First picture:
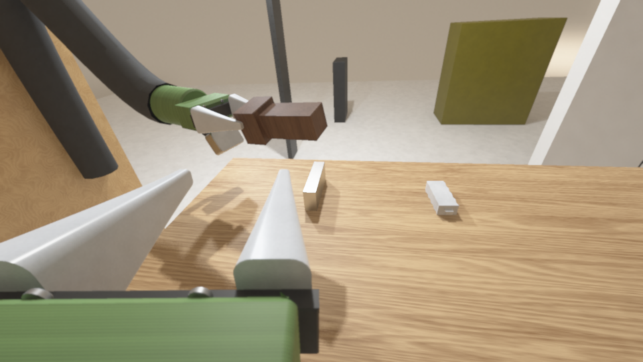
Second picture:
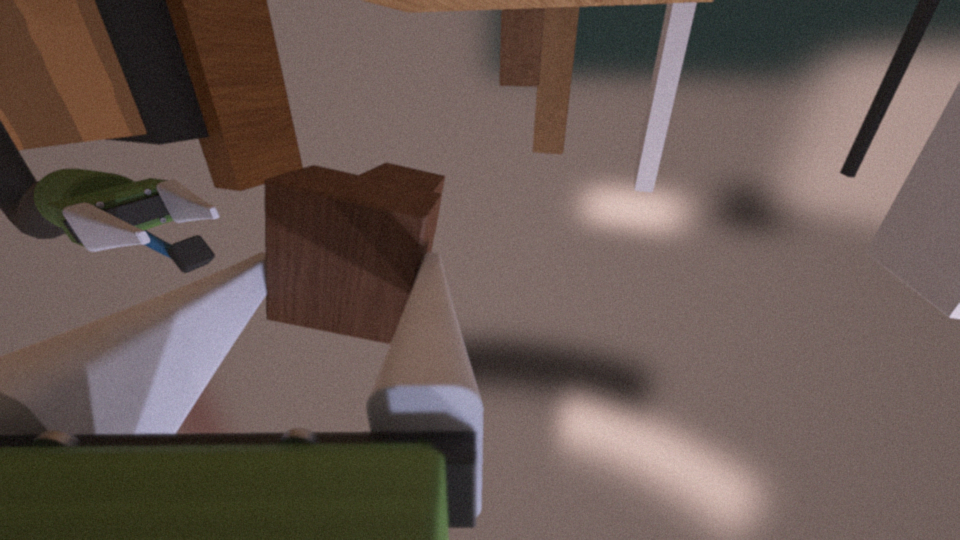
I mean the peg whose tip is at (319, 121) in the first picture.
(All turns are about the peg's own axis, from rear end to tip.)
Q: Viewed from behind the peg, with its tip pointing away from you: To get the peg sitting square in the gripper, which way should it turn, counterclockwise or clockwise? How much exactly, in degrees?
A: counterclockwise, 11.8 deg

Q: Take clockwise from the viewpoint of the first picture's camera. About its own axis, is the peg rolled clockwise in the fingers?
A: no

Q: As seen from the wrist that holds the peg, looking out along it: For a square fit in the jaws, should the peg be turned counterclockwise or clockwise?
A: counterclockwise

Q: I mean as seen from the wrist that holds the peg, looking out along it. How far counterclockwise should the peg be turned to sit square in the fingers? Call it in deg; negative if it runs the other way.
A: +11.8
